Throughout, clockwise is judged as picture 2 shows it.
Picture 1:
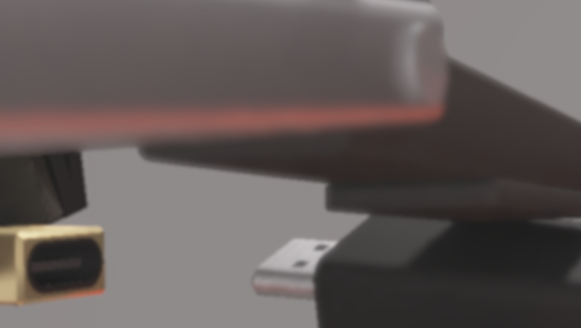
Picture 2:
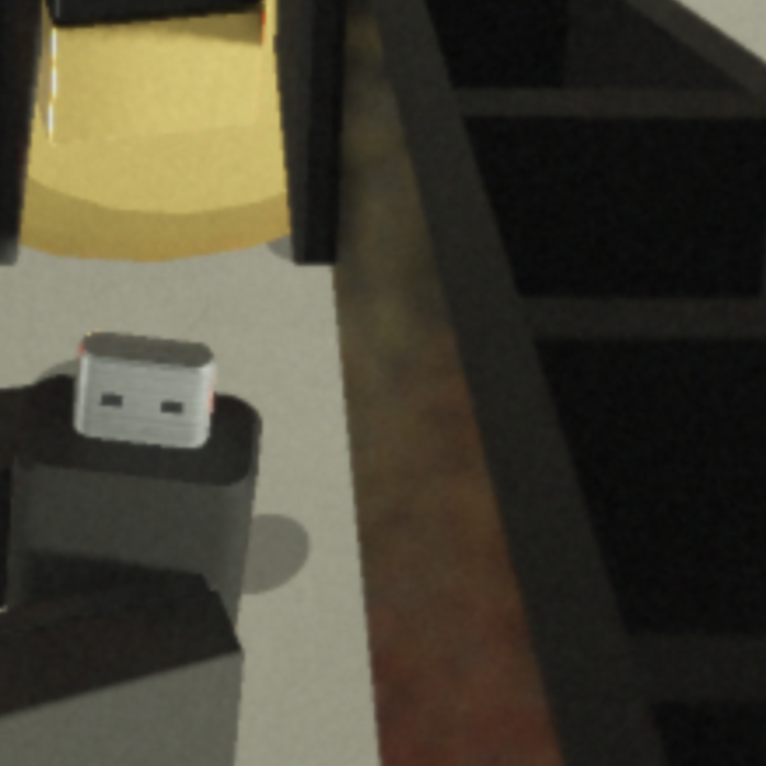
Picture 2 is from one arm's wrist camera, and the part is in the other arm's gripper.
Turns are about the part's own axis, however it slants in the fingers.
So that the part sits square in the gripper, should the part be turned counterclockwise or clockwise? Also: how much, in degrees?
counterclockwise, 23°
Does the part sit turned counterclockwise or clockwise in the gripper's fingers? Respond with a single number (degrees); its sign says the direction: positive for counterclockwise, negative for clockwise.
-23
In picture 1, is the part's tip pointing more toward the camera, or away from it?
away
